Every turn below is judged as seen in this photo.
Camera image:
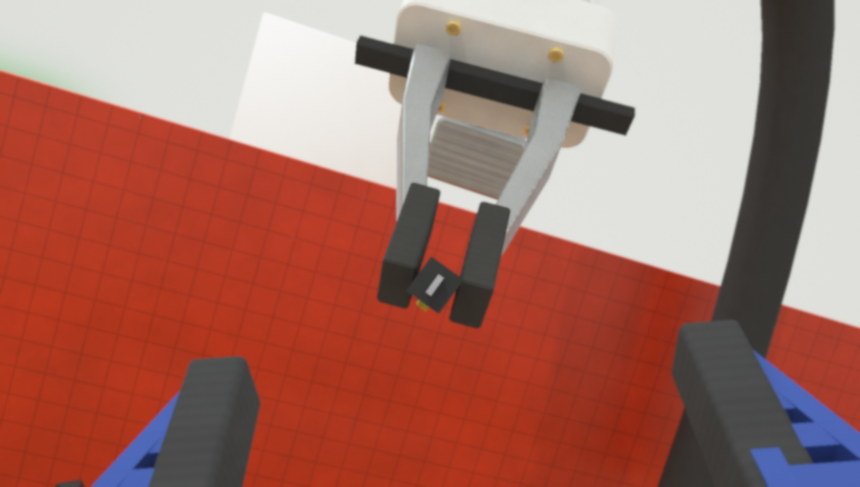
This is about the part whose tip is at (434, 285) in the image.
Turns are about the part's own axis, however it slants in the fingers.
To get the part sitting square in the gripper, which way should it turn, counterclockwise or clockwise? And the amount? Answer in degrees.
counterclockwise, 20°
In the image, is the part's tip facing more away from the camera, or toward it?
toward
